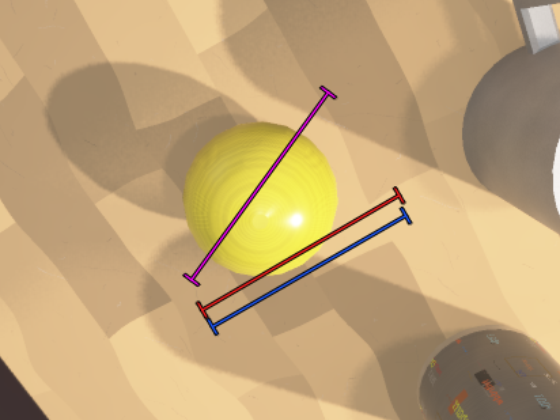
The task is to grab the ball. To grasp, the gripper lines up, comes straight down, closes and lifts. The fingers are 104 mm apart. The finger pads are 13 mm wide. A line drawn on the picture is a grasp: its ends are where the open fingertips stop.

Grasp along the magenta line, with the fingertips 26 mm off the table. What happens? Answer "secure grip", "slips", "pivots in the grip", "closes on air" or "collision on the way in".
secure grip
